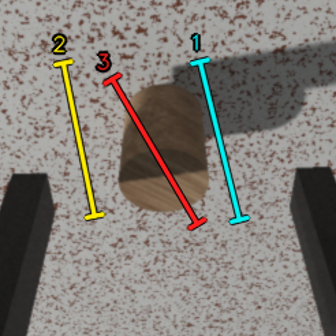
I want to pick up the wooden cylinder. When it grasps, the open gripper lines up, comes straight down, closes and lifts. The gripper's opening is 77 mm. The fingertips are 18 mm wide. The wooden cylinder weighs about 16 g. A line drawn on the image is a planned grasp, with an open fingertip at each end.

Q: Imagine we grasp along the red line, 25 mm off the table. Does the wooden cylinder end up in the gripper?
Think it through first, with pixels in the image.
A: Open fingertips: [112, 79] and [197, 223]
Way in: clear.
The fingers overlap it by 10 mm from their tips.
Width at the pads: 30 mm
Once gripped, the pads press on it head-on.
Weight: about 16 g
Center of mass: [163, 145], 2 mm horizontally from the middle of where it's gripped
The pads can hold that.
Answer: Yes
